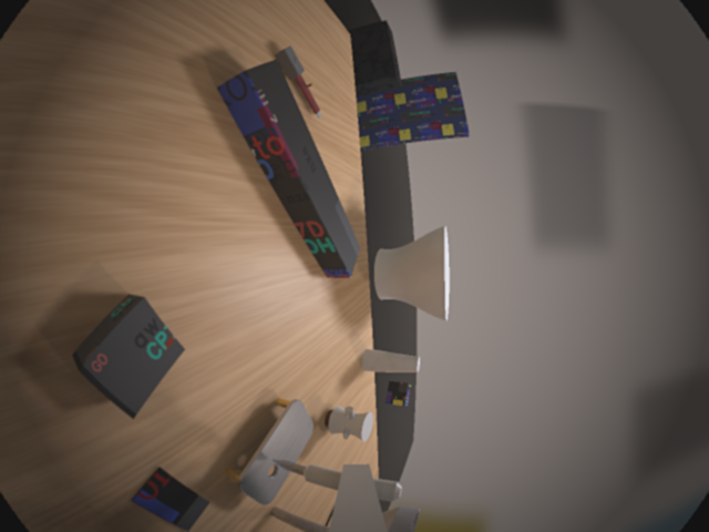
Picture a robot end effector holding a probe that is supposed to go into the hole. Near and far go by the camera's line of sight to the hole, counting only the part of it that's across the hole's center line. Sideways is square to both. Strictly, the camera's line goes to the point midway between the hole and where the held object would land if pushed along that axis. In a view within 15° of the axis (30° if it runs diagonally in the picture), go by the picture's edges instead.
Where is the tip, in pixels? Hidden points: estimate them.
(272, 460)
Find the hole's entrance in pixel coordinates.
(273, 471)
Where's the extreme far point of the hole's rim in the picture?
(276, 472)
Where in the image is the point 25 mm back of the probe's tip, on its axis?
(317, 475)
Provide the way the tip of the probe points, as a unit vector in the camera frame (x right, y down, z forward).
[-0.94, 0.03, 0.33]
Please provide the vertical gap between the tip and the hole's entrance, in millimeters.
2
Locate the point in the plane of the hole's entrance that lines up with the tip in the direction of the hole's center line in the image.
(269, 458)
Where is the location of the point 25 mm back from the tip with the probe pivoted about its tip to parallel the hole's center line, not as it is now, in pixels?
(316, 477)
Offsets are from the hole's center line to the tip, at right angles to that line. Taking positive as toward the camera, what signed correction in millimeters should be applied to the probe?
-8 mm
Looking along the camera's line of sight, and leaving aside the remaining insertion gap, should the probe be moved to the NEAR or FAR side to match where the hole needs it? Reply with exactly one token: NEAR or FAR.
FAR
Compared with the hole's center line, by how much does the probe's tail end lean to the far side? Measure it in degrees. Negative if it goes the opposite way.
2
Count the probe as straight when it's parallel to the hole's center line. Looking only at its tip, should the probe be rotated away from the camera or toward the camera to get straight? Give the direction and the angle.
Away from the camera, 2°
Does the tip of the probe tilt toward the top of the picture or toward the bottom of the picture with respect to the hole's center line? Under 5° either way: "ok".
ok
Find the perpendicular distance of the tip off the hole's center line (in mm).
10
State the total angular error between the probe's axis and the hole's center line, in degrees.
3
